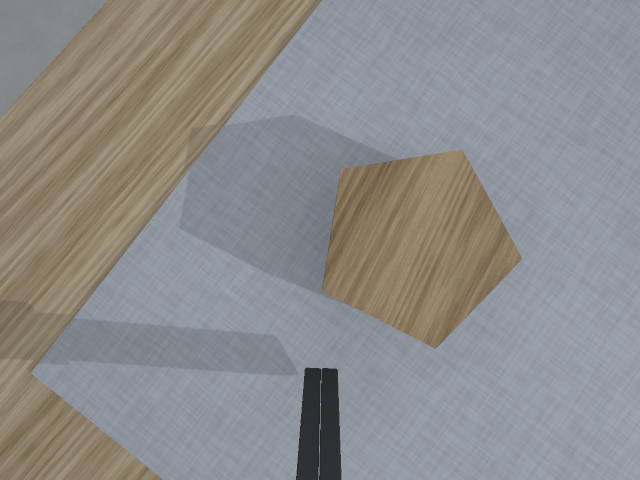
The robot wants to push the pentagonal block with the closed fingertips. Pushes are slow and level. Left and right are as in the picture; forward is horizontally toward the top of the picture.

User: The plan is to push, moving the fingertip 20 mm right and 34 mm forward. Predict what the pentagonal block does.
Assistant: It slides along with almost no turn.

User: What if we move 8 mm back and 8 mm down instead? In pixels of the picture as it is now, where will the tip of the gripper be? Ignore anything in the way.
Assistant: [321, 395]
